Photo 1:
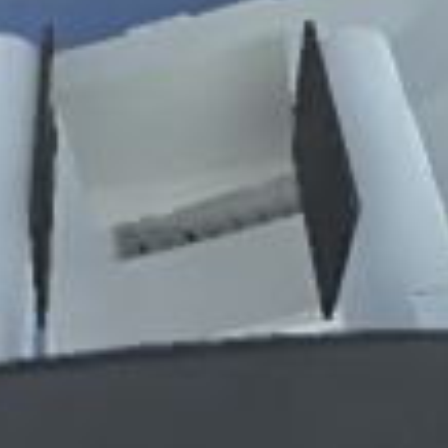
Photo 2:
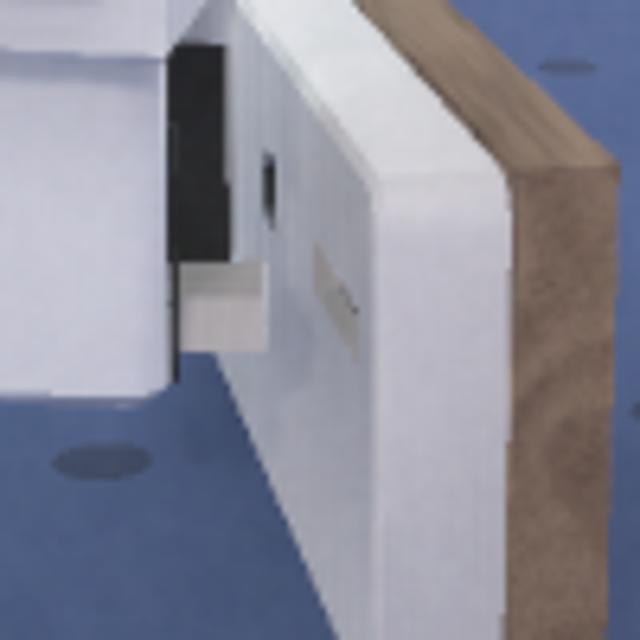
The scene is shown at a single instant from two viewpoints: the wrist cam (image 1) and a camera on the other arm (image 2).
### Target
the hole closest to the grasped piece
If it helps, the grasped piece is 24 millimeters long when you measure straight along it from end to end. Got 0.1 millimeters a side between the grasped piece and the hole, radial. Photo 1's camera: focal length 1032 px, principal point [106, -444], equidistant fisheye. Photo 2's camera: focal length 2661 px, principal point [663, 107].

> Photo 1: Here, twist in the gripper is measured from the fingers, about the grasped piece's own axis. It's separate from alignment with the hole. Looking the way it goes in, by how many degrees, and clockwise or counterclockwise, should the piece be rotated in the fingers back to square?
It should be rotated 12.2° clockwise back to square.

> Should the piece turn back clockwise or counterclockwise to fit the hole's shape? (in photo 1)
clockwise

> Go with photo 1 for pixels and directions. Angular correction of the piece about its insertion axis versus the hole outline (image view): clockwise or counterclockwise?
clockwise

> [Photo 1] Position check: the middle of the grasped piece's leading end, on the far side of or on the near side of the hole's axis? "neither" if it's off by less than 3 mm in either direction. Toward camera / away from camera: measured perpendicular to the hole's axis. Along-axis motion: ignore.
neither

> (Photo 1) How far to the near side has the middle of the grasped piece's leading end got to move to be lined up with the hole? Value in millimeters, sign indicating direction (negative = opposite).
0.0

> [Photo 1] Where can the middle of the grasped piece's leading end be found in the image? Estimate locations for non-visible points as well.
[192, 187]

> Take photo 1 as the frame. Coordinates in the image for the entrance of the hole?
[209, 221]

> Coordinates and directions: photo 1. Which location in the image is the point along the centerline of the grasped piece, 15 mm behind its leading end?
[175, 101]

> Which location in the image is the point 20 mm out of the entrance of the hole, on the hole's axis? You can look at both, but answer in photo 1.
[160, 119]

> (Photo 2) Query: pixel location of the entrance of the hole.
[335, 299]

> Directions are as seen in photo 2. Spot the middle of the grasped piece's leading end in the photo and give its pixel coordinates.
[265, 304]

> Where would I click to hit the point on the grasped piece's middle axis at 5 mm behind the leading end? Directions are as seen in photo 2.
[216, 305]

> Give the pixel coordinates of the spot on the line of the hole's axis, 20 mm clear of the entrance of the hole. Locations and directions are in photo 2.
[140, 312]

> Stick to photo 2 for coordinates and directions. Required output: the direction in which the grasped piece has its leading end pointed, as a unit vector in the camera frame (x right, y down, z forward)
[0.99, -0.01, 0.15]

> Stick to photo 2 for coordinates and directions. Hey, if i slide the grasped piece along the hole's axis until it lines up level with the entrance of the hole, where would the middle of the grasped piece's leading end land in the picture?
[335, 299]

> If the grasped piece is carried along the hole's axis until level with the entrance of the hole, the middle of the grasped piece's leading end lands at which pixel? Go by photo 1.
[209, 221]
